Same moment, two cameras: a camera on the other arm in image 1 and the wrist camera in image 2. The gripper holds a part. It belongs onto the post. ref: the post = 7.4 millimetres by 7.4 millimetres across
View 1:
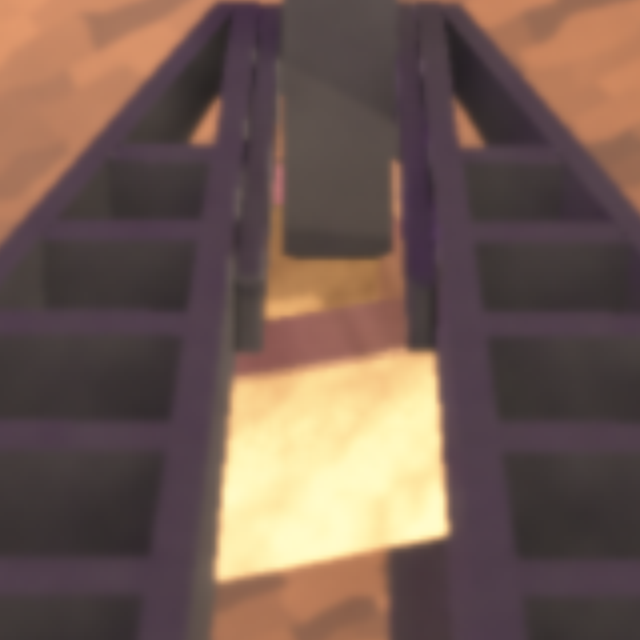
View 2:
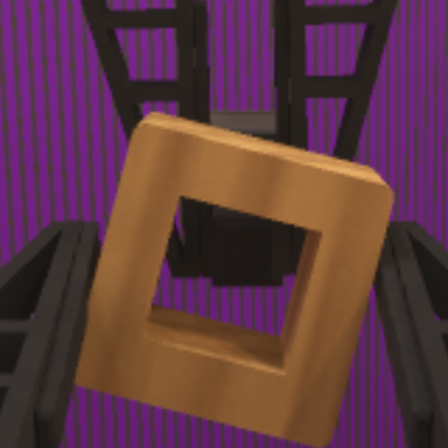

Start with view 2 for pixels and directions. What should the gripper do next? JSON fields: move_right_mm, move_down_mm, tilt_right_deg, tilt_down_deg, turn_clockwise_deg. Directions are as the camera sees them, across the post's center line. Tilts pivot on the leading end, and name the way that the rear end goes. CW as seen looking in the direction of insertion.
{"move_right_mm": 1.5, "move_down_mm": 0.0, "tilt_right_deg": 0, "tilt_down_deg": 0, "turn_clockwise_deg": -14}
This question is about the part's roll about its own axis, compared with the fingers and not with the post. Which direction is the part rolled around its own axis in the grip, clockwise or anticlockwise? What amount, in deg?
clockwise, 14°
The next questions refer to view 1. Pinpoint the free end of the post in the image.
(336, 239)
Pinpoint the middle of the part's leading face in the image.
(314, 252)
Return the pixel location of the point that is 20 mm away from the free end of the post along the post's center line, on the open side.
(334, 495)
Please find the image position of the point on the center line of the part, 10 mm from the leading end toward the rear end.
(314, 382)
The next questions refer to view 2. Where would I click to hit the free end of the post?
(247, 254)
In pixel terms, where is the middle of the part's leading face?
(232, 256)
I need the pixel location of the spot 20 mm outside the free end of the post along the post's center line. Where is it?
(249, 298)
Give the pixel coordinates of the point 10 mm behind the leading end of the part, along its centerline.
(232, 276)
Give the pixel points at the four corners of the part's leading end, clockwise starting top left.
(146, 109), (379, 169), (319, 403), (85, 343)
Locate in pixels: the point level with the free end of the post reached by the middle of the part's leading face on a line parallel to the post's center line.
(232, 254)
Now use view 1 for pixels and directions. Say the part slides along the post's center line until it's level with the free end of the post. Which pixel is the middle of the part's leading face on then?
(314, 239)
